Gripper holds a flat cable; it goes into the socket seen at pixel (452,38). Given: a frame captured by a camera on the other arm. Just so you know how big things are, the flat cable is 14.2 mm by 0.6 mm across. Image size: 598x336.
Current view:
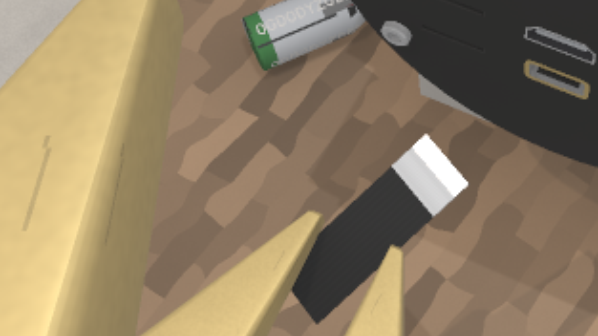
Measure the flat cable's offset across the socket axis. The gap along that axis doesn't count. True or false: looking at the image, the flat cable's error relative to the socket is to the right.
True
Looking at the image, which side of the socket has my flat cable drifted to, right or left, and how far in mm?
Right, 11.5 mm
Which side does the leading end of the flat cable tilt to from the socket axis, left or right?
right
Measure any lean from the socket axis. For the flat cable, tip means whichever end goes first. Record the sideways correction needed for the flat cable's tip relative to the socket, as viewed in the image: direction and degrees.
Left, 19°
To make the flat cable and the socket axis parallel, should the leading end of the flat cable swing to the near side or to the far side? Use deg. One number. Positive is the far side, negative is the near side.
30
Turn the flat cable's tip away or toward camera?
away
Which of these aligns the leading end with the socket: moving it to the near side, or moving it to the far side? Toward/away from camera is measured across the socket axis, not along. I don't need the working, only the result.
near side
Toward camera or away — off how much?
3.8 mm away from the camera.
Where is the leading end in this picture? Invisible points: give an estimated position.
(447, 158)
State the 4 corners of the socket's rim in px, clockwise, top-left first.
(421, 25), (482, 49), (483, 52), (422, 28)
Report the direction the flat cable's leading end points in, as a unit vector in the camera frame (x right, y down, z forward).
[0.74, -0.68, 0.02]
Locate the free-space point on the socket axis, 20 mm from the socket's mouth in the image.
(411, 111)
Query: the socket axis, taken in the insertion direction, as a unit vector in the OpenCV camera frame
[0.42, -0.74, 0.53]
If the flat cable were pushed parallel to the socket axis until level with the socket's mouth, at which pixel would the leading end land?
(493, 71)
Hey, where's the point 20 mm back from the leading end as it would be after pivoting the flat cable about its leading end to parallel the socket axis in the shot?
(404, 240)
